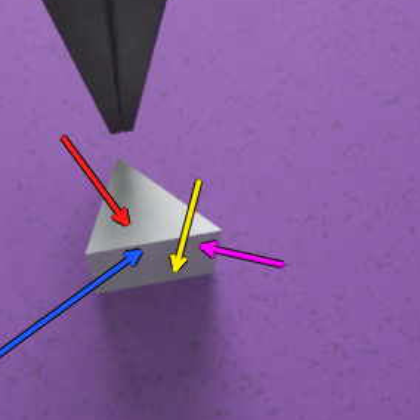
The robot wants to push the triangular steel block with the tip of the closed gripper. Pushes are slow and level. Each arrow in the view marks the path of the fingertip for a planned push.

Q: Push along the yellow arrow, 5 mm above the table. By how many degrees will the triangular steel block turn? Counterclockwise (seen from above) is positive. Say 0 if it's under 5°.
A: -40
